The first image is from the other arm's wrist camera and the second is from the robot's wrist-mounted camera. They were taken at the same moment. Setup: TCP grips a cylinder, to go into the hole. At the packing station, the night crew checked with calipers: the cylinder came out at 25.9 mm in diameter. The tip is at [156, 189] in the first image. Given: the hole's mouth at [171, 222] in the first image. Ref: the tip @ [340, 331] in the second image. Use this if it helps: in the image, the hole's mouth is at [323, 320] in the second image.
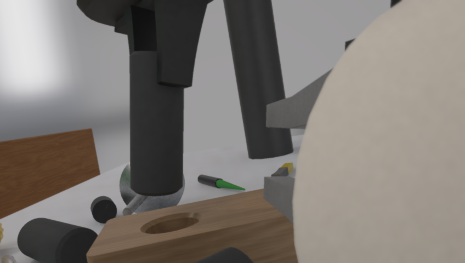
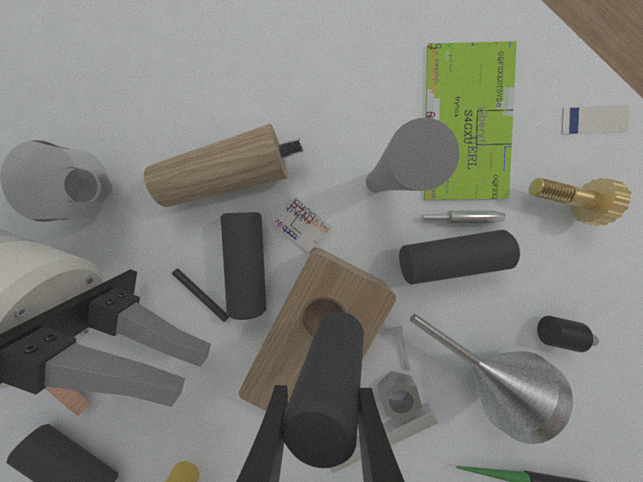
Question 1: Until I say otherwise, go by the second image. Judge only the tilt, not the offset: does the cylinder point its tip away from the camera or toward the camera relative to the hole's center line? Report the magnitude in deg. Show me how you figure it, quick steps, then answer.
If it were straight, the cylinder would be seen about 24° from end-on
It's seen about 31° from end-on
Its back end leans 31 - 24 = 7° away from the camera, so its tip points toward the camera
Final answer: toward, 7°
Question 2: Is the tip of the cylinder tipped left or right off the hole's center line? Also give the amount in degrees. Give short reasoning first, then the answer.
Tip at [340, 331]
50 mm back along its center line: [325, 399]
If it were straight, that would be at [347, 387]
The difference has a component of 22.4 px left
At about 2.62 px/mm, that's 22.4 / 2.62 = 8.5 mm
Its back end leans asin(8.5 / 50) = 10° that way, so its tip points right
Final answer: right, 10°
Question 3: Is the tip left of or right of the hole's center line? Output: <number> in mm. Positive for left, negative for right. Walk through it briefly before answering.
Tip at [340, 331], hole at [323, 320]
Gap along the axis ≈ 15.5 mm
Pushed straight in, it lands at [339, 320]
Its miss has a component of 15.8 px right
Scale that way ≈ 1.63 px/mm
Offset = 15.8 / 1.63 = 9.7 mm
Final answer: -9.7
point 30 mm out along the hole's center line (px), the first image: [161, 161]
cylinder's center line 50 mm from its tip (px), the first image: [157, 89]
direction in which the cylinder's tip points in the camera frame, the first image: [-0.03, 0.99, 0.13]
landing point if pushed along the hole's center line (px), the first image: [162, 219]
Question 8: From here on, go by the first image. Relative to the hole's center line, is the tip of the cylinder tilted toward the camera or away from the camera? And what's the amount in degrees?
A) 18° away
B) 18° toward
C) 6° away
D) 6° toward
C
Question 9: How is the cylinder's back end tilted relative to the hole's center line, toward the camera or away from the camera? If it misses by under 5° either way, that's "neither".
toward
